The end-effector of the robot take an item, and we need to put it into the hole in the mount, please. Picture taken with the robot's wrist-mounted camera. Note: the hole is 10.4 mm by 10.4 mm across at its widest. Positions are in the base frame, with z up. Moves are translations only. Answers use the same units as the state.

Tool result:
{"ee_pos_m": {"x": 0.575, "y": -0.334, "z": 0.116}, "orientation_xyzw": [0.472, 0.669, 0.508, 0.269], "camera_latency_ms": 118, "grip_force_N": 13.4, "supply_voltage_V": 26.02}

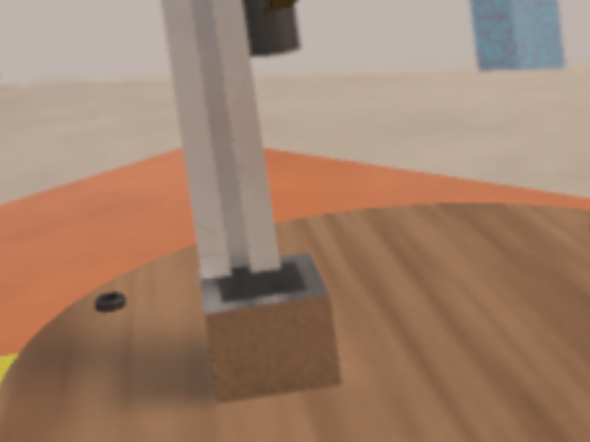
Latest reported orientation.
[0.472, 0.669, 0.508, 0.269]
